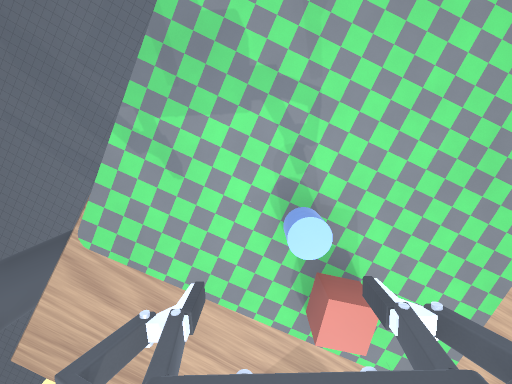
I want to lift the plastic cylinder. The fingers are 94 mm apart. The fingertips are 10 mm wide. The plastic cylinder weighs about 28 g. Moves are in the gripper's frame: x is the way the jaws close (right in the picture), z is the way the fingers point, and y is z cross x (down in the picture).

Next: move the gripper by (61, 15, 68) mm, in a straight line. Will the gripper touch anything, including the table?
No.

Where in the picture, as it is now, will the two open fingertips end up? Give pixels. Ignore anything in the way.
(292, 260) and (400, 256)
